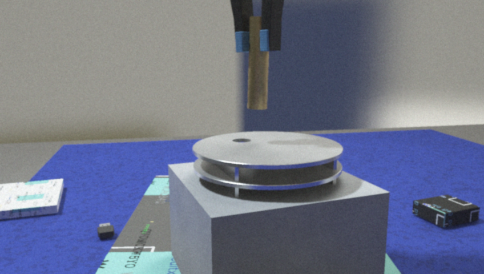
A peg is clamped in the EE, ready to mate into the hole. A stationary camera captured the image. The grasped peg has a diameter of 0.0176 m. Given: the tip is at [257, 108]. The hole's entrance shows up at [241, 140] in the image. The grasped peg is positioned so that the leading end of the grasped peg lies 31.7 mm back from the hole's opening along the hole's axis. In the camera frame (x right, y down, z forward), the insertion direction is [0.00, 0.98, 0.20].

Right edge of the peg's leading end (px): [266, 108]
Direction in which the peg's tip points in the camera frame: [-0.02, 0.98, 0.21]
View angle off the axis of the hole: 78 degrees
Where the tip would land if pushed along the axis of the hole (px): [257, 142]
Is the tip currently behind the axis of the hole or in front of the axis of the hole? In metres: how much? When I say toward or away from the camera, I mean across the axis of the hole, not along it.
Hard to tell from this view: somewhere between 0.017 m in front and 0.002 m behind. I'd look again from closer, or from another side.
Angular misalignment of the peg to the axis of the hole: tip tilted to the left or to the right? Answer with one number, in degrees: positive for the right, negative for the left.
-2
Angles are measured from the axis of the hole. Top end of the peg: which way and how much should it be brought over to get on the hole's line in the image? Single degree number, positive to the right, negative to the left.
-2°
